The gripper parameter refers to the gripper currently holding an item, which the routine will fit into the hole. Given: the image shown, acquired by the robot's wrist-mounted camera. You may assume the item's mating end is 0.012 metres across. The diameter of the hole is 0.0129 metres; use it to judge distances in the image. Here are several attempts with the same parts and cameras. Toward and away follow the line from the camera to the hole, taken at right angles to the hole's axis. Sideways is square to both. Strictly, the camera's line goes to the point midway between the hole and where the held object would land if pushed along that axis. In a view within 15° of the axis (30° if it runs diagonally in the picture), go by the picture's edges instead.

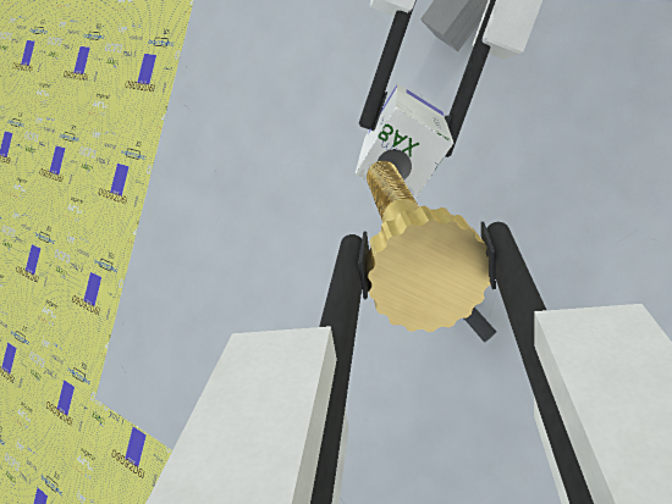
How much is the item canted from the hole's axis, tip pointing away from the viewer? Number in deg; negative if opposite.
2
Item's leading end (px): (382, 175)

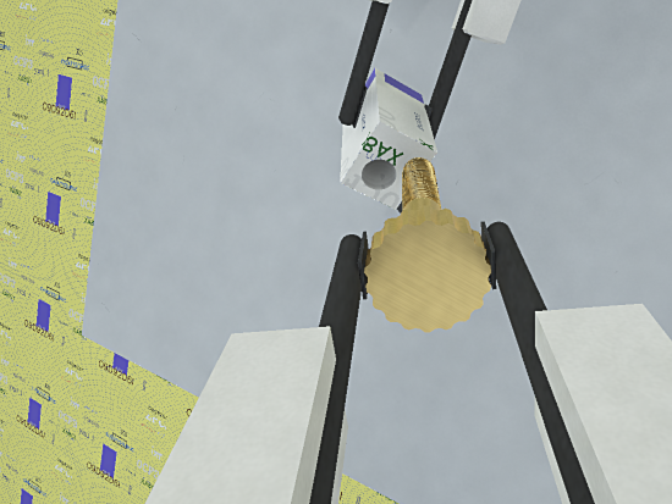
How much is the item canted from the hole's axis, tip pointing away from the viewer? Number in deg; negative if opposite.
12
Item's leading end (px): (418, 172)

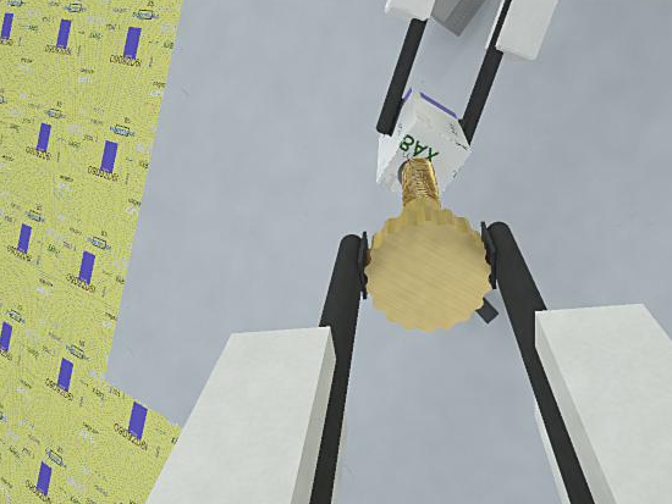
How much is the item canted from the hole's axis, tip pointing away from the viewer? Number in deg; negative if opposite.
4
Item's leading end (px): (418, 172)

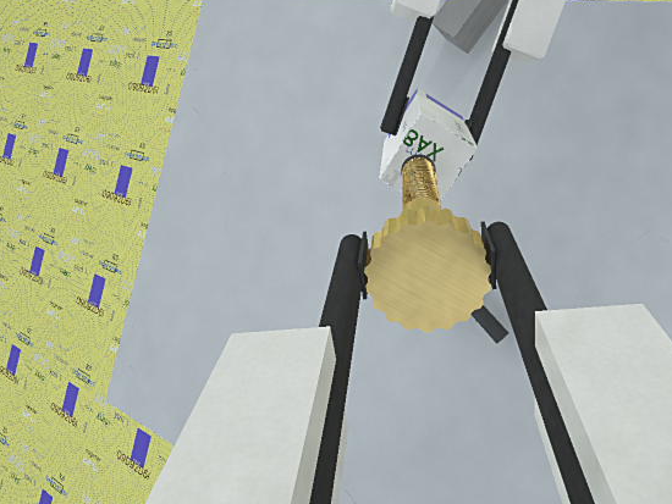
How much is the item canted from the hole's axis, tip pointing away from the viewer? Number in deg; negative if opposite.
0
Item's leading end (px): (418, 172)

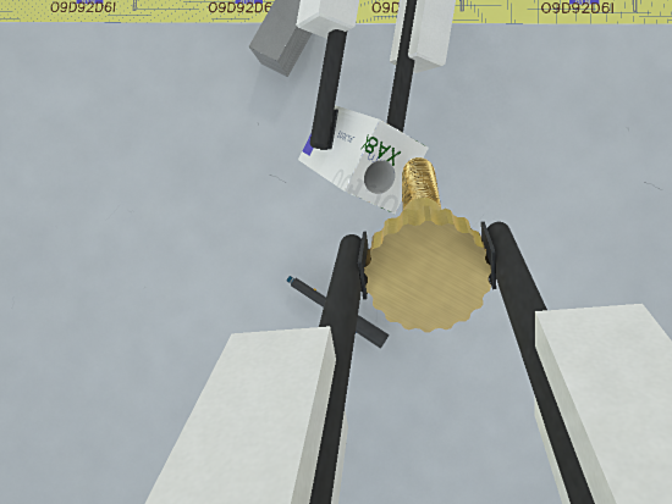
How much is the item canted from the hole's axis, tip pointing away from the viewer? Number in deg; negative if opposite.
23
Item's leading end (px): (418, 172)
